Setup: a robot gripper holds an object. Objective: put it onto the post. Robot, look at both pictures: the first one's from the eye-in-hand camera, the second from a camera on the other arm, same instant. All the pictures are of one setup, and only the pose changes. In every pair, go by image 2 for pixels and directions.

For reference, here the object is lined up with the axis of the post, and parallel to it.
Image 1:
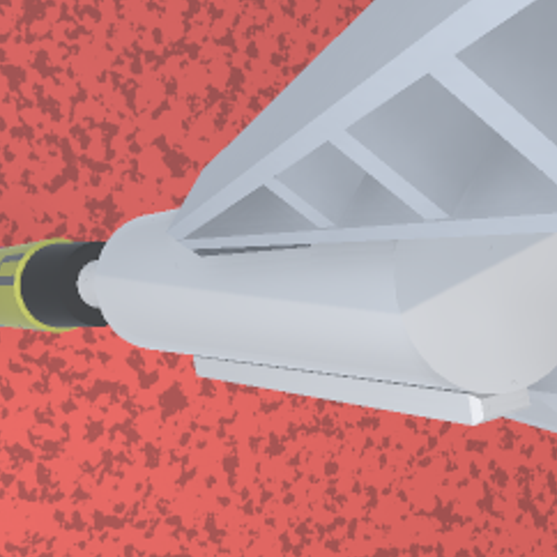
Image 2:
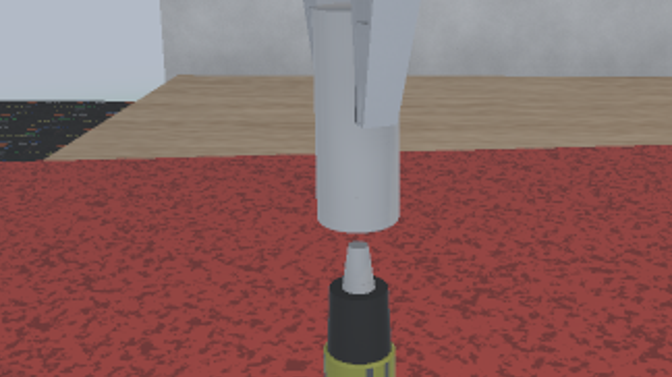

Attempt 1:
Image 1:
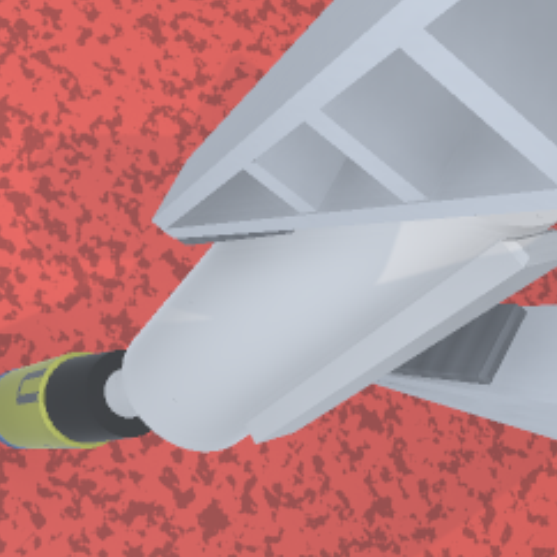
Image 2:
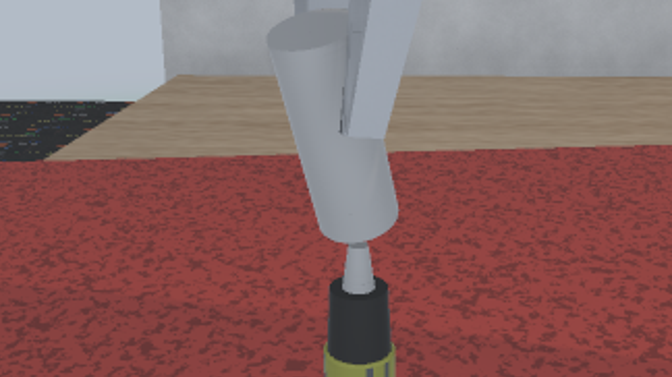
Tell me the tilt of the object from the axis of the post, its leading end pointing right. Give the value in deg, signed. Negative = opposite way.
+10.7

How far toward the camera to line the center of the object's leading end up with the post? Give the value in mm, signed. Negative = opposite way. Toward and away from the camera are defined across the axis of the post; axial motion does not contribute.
+0.2
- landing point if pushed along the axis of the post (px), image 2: (359, 244)
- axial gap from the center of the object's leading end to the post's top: 6.8 mm

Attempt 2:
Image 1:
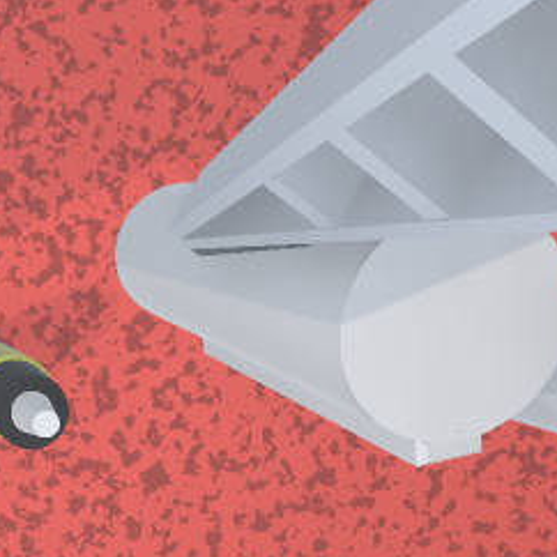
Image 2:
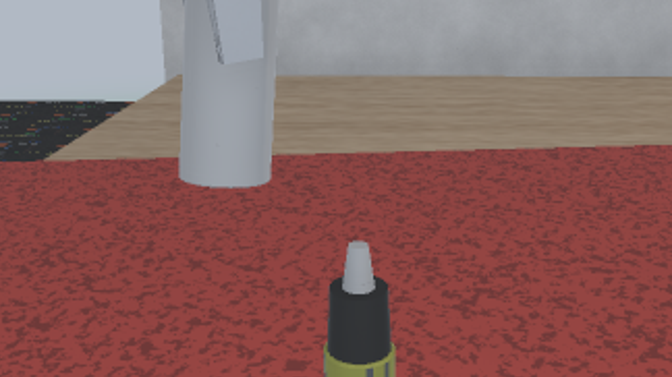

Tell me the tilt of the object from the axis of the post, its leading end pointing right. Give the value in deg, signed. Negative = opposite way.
-4.7

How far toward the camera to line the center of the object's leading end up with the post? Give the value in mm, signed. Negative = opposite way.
-12.9
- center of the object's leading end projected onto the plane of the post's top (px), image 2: (230, 274)
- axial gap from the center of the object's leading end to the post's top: 21.4 mm

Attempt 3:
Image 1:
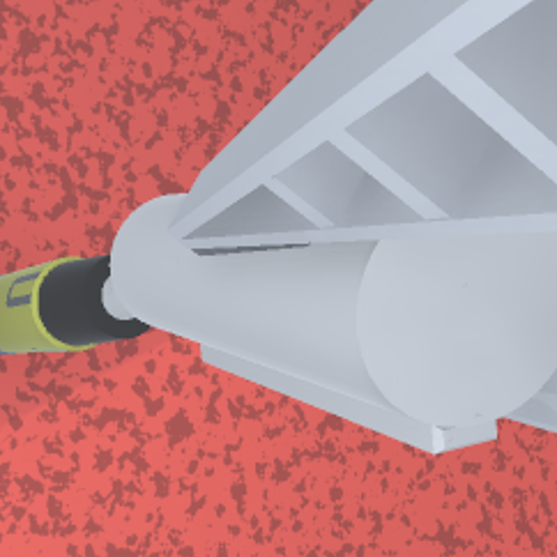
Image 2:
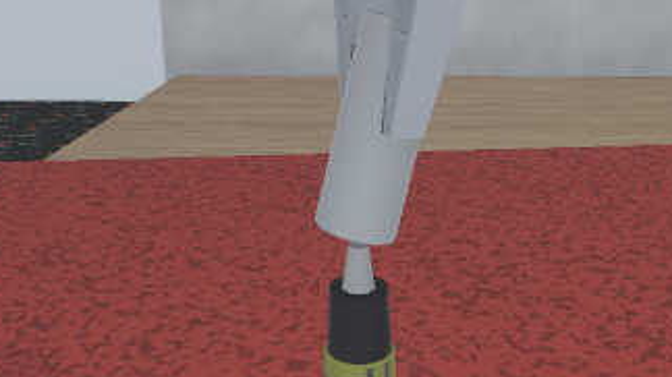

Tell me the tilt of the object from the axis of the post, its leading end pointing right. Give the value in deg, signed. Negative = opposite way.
-13.7

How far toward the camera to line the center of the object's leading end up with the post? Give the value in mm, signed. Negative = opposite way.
-3.6
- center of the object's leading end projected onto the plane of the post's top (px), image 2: (355, 251)
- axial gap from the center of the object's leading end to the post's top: 5.3 mm

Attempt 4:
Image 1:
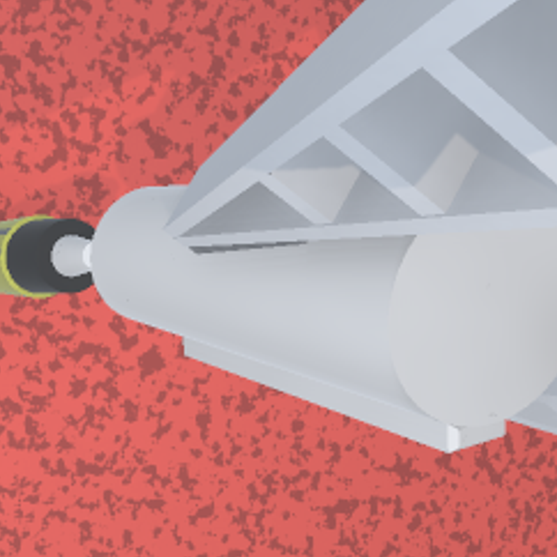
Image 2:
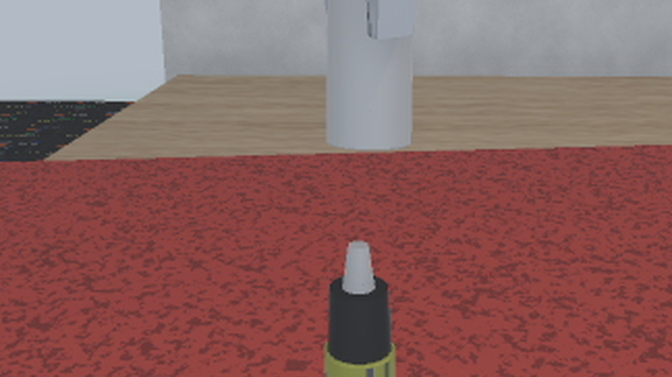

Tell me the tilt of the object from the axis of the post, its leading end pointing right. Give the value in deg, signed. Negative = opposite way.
-1.2

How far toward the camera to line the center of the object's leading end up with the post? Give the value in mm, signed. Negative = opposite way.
-1.6
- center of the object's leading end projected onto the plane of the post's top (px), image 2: (369, 247)
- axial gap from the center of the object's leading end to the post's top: 24.8 mm
